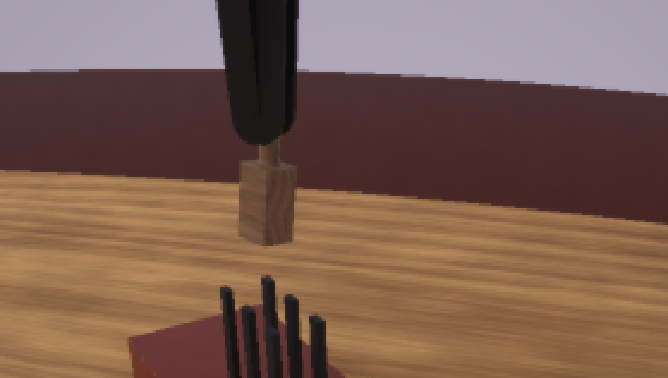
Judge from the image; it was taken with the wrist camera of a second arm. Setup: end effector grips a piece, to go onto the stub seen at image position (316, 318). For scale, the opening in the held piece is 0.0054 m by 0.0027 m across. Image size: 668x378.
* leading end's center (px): (265, 238)
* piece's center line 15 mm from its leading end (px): (267, 190)
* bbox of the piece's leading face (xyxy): [237, 229, 294, 248]
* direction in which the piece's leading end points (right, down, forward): [-0.07, 0.91, 0.41]
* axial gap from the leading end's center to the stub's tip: 14.5 mm
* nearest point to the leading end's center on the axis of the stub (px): (314, 270)
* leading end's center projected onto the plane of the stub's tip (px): (268, 282)

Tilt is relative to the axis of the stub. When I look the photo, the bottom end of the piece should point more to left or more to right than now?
right

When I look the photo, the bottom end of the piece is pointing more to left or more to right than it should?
left

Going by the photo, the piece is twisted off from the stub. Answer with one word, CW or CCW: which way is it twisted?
CCW

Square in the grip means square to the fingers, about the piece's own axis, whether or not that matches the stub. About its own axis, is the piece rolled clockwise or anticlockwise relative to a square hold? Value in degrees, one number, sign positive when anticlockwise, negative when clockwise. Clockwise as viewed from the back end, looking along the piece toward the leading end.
-29.0

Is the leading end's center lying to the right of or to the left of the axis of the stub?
left

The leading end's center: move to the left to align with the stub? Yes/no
no

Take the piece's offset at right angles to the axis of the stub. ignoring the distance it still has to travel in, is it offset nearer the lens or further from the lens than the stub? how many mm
further from the lens, 27.3 mm

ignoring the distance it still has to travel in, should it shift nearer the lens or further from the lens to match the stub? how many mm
nearer the lens, 27.3 mm
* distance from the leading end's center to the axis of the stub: 30.5 mm
